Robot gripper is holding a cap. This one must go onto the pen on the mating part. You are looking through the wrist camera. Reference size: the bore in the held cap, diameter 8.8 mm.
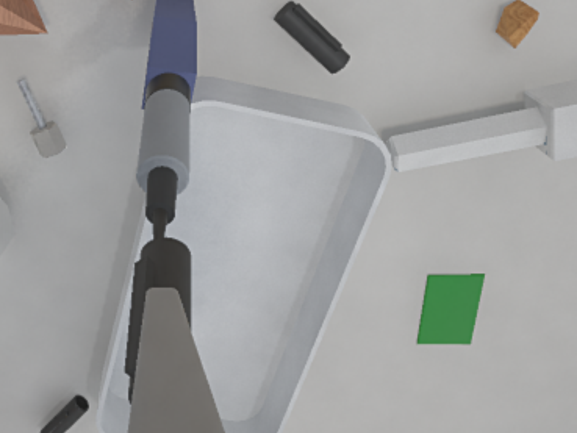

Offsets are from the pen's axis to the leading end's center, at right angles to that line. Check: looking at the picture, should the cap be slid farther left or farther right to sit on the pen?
Farther left
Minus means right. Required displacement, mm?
1.9 mm
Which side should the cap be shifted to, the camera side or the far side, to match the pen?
The far side, 1.2 mm.
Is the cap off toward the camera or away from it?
toward
